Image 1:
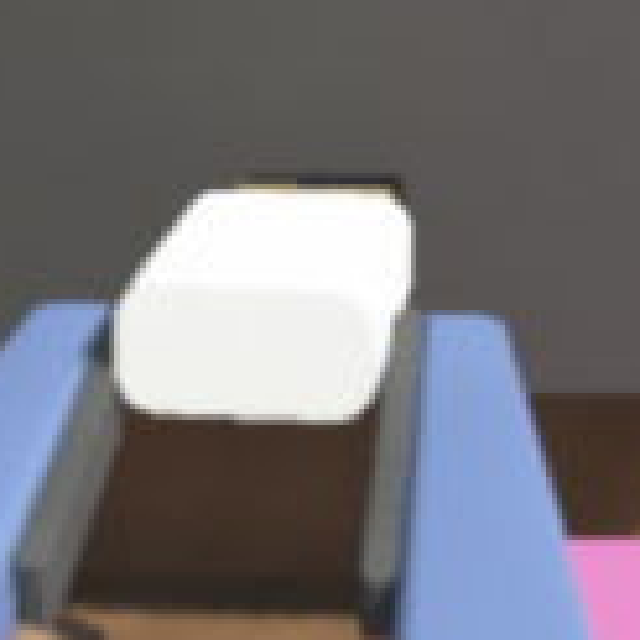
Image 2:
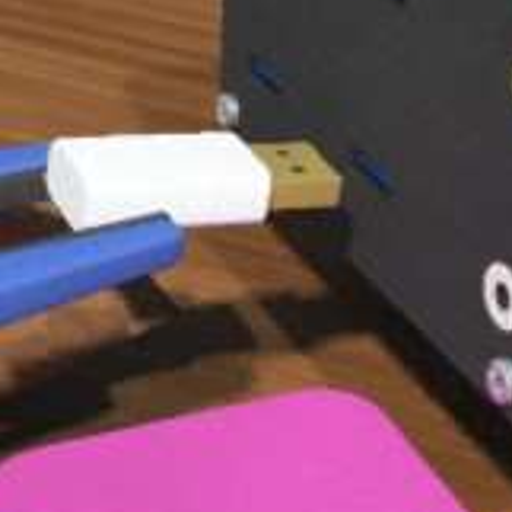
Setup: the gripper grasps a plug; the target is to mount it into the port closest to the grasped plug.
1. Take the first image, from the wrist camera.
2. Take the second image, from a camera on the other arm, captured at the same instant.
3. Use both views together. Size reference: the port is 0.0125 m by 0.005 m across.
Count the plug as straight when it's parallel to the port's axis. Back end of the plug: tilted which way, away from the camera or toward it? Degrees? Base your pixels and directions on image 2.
Toward the camera, 3°
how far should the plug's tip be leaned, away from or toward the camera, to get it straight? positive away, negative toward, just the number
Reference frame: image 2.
-3°
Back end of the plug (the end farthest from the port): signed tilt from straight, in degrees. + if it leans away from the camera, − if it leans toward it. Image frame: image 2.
-3°
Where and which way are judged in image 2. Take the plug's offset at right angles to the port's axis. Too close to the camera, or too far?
Too close.
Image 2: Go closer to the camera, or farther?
Farther.
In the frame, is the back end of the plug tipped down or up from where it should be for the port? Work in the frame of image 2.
up
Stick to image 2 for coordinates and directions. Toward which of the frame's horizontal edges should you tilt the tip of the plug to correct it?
Toward the top edge
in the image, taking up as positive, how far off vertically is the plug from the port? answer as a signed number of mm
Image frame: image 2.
+1.5 mm
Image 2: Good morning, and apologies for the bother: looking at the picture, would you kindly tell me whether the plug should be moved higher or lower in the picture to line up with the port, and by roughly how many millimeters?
Lower, by 1.5 mm
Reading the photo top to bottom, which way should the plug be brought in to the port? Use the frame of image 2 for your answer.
Toward the bottom
